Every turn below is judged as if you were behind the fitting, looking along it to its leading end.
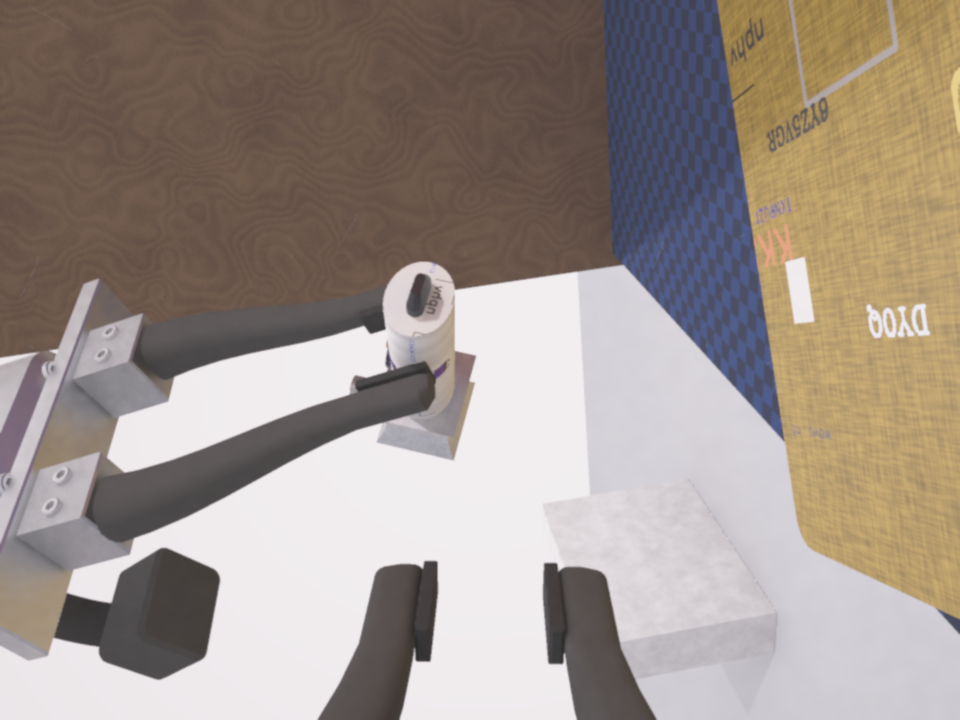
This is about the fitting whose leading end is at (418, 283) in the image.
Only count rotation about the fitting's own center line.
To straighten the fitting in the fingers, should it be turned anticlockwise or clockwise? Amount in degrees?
16.7° clockwise
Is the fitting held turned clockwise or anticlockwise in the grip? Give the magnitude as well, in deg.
16.7° anticlockwise
